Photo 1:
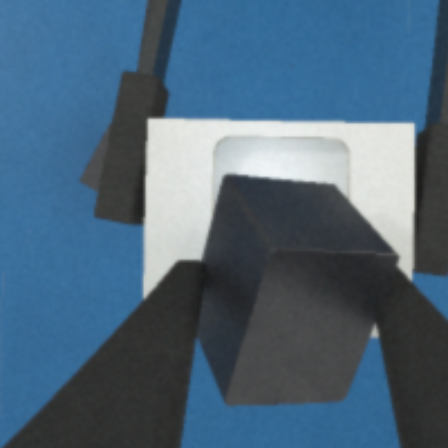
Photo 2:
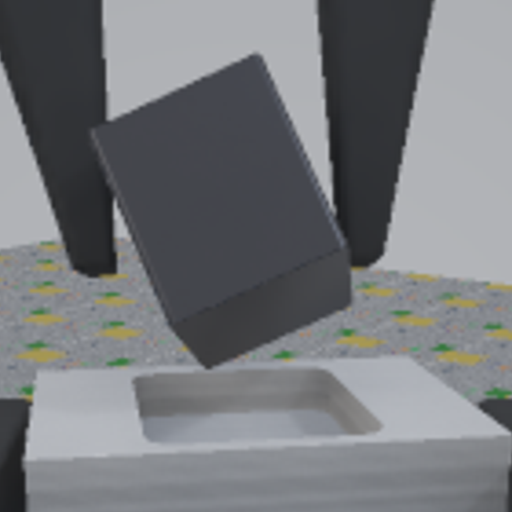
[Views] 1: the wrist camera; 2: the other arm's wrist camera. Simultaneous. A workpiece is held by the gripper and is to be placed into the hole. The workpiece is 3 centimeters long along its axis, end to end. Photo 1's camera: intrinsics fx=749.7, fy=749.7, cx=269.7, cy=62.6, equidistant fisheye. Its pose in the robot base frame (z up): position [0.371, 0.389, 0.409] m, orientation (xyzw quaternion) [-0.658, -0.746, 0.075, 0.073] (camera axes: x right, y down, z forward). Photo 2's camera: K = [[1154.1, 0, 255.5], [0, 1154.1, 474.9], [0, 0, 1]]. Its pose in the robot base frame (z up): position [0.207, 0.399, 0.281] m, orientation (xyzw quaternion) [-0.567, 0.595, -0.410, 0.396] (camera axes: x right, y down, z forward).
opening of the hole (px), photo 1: (280, 226)
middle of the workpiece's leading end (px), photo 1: (261, 252)
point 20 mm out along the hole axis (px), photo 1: (282, 231)
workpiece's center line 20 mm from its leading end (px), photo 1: (292, 303)
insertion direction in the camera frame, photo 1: [-0.01, 0.16, 0.99]
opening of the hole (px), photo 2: (247, 401)
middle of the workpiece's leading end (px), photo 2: (270, 315)
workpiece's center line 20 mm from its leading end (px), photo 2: (218, 197)
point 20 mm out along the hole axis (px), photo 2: (245, 266)
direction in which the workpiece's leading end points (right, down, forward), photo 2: [0.40, 0.91, -0.11]
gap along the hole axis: 12 mm
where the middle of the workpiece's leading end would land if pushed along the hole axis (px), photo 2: (270, 391)
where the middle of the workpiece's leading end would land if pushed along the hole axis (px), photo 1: (261, 247)
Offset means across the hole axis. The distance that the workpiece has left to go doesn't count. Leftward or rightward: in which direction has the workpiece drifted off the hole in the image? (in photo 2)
Rightward
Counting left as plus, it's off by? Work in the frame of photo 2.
-4 mm
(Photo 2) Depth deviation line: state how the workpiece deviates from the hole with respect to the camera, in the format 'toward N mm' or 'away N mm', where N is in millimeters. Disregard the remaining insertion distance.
away 6 mm
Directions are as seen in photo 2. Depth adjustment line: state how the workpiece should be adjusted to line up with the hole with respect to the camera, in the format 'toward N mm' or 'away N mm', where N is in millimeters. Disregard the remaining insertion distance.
toward 6 mm
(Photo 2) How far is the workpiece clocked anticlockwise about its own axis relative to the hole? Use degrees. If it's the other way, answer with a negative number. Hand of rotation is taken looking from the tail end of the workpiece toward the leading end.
-9.5
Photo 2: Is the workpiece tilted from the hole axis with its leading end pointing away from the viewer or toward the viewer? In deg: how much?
24.5° toward
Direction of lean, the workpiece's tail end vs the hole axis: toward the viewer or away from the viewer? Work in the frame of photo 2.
away
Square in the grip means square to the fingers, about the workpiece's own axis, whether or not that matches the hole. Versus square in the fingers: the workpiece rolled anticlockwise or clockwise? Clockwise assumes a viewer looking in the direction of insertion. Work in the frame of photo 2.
clockwise
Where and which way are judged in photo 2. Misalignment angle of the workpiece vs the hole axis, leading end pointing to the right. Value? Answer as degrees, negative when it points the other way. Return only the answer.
22.8
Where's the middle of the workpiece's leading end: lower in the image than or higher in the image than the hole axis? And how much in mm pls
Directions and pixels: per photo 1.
5 mm lower
